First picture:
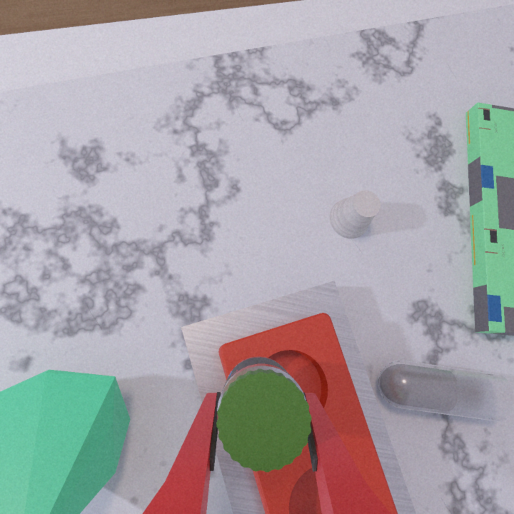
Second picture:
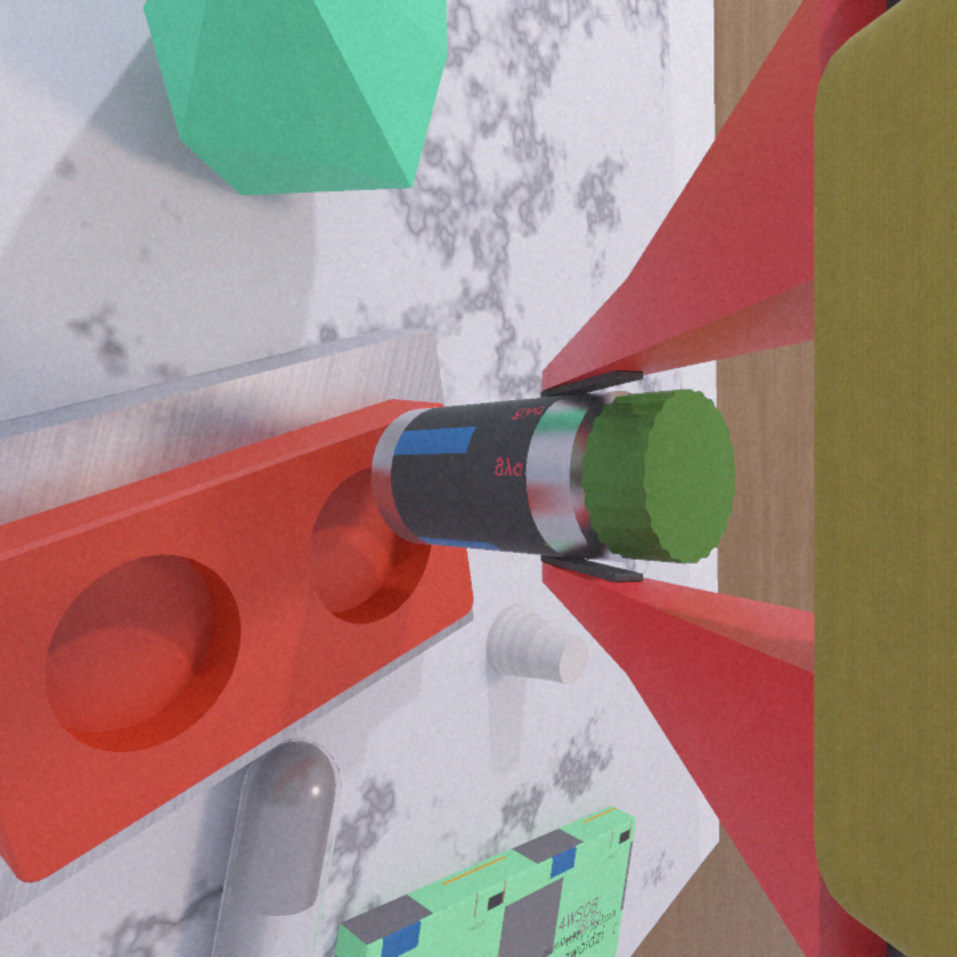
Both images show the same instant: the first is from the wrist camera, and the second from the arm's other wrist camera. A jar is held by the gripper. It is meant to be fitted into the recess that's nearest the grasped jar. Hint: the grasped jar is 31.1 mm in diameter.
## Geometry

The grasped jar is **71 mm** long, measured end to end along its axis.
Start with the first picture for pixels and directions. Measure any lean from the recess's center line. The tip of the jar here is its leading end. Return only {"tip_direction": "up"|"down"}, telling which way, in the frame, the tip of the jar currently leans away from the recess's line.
{"tip_direction": "up"}

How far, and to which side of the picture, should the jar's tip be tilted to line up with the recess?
7° to the left

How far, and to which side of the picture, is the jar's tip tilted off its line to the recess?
7° to the right

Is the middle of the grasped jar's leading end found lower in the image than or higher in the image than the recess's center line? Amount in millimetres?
1.0 mm higher
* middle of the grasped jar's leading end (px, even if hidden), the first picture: (258, 389)
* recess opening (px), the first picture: (290, 389)
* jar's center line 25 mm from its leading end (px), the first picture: (259, 397)
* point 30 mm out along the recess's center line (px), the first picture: (305, 394)
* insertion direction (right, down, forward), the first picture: [-0.14, 0.22, 0.97]
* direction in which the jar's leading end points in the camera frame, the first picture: [-0.01, 0.17, 0.99]
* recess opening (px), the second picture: (375, 545)
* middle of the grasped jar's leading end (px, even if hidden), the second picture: (419, 476)
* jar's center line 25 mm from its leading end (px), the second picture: (497, 476)
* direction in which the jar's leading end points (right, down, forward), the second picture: [-0.70, 0.00, 0.72]
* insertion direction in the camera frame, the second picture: [-0.73, -0.12, 0.67]
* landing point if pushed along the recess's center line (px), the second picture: (383, 469)
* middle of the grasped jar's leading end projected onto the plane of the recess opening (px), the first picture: (254, 387)

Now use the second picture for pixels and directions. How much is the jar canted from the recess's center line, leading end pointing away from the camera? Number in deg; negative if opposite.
5

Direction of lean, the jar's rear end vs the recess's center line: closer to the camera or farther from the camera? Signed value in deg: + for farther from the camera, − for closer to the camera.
-5
